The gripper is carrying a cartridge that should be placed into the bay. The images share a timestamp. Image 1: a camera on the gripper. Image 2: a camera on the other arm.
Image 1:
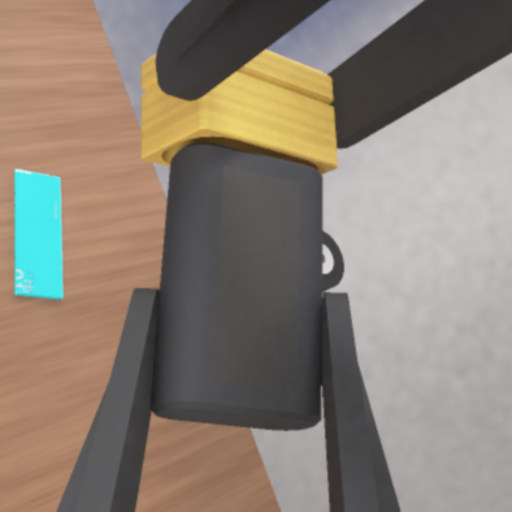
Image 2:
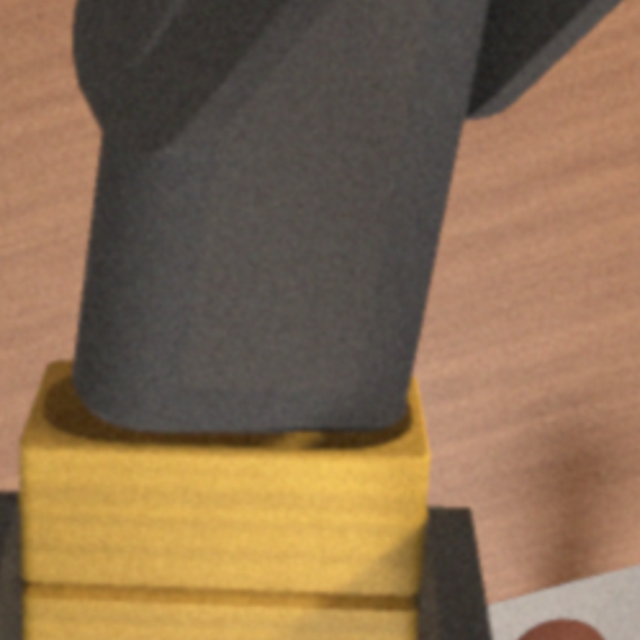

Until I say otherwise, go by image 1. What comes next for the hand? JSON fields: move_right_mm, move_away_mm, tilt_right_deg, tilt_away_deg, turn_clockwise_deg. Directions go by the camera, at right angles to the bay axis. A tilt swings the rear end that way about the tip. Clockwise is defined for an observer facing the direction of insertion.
{"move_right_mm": -1.2, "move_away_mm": 3.0, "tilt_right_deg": 4, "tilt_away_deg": 6, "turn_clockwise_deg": 17}
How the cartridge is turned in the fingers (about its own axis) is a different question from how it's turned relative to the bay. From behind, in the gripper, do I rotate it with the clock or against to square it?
against
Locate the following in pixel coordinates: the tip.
(248, 167)
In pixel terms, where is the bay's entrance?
(242, 163)
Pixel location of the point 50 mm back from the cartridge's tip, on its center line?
(237, 402)
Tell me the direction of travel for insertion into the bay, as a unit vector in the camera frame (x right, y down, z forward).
[-0.05, -0.95, 0.31]
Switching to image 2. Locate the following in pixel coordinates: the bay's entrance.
(228, 405)
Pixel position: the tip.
(239, 400)
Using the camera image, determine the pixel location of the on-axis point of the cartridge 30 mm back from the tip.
(286, 110)
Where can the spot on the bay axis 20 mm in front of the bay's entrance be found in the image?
(233, 217)
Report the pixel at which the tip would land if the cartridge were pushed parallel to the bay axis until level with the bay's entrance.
(238, 418)
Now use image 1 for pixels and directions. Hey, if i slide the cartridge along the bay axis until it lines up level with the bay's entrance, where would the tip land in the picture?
(247, 158)
